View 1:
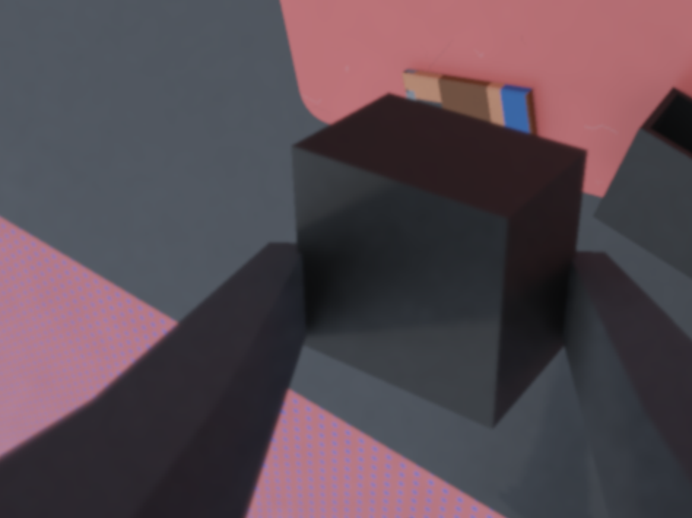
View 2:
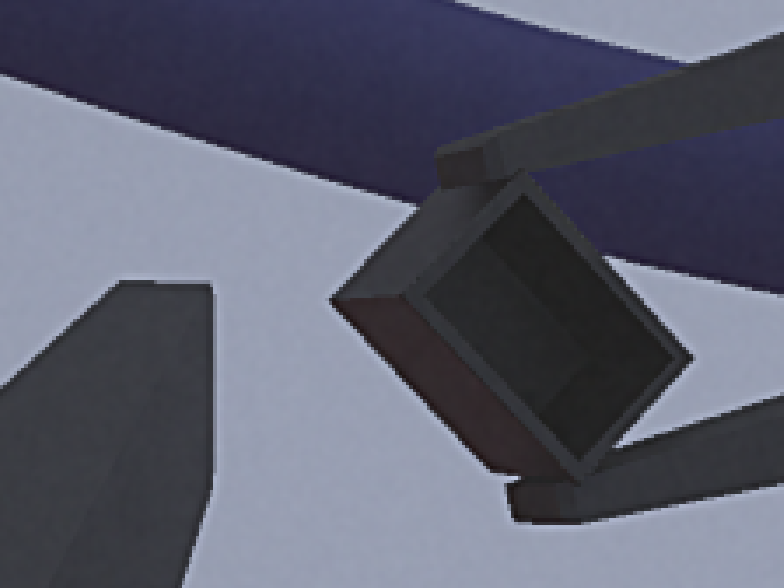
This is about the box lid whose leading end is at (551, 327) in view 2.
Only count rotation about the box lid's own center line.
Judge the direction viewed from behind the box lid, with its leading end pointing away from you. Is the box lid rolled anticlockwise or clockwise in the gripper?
Clockwise

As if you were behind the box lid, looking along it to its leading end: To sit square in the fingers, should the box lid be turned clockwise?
No
